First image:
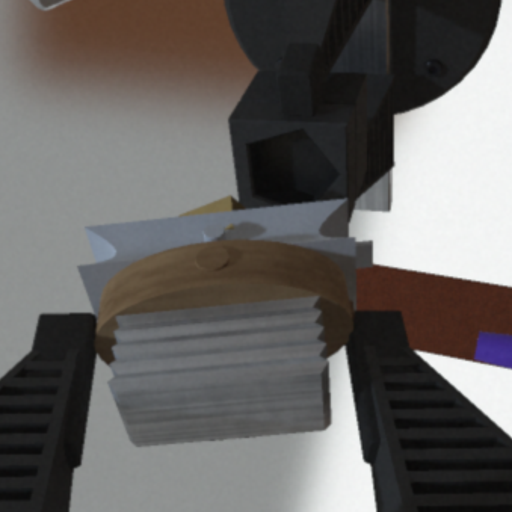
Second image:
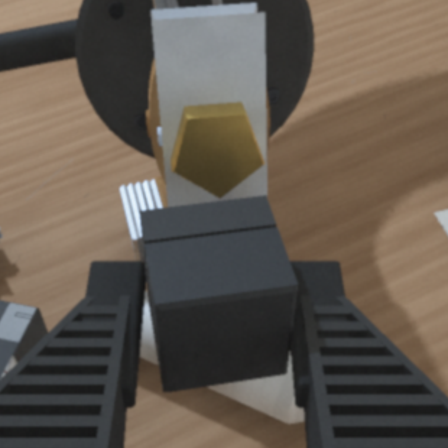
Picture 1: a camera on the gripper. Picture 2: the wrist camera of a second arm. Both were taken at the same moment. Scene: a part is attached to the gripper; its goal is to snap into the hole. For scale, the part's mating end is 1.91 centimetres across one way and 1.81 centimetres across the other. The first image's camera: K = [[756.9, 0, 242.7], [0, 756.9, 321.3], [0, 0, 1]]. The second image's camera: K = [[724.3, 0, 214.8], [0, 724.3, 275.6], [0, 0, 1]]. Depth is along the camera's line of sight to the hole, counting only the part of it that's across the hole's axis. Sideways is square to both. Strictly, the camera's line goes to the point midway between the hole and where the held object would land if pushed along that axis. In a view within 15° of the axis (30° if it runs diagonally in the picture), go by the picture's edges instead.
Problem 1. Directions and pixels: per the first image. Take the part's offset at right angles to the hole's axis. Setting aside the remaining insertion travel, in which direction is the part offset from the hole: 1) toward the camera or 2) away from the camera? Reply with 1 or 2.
2
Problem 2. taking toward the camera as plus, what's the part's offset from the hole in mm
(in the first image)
-10.1 mm
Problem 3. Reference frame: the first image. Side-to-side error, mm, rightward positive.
-7.4 mm
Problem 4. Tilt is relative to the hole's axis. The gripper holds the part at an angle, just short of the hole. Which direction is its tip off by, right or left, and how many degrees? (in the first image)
Left, 18 degrees
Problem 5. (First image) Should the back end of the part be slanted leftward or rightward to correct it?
It should be slanted leftward.
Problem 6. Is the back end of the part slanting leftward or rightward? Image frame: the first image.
It slants rightward.
